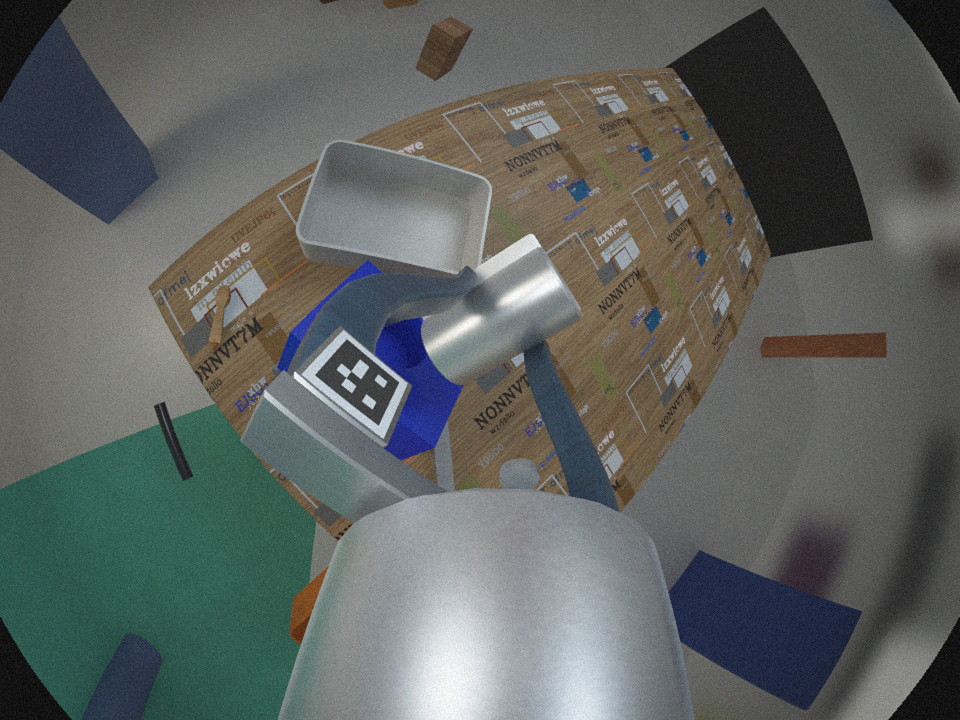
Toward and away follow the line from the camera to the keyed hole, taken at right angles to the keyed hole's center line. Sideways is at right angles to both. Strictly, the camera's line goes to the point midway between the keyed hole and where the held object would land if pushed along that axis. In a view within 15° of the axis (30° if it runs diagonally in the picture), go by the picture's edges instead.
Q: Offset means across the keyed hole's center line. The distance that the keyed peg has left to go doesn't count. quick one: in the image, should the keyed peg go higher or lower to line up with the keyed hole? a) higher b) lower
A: a
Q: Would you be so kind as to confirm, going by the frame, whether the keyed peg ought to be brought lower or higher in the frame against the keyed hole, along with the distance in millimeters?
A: Higher, 24.3 mm
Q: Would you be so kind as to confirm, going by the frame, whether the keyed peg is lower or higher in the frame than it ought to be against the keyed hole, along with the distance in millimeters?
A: Lower, 24.3 mm
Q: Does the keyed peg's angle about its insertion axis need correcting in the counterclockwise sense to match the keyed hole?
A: Yes.
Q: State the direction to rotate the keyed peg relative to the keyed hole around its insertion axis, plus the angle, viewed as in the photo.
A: counterclockwise, 23°
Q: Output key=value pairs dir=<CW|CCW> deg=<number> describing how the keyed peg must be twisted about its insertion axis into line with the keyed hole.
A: dir=CCW deg=23
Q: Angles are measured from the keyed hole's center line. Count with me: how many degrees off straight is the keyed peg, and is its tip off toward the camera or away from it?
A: 20 degrees, toward the camera.
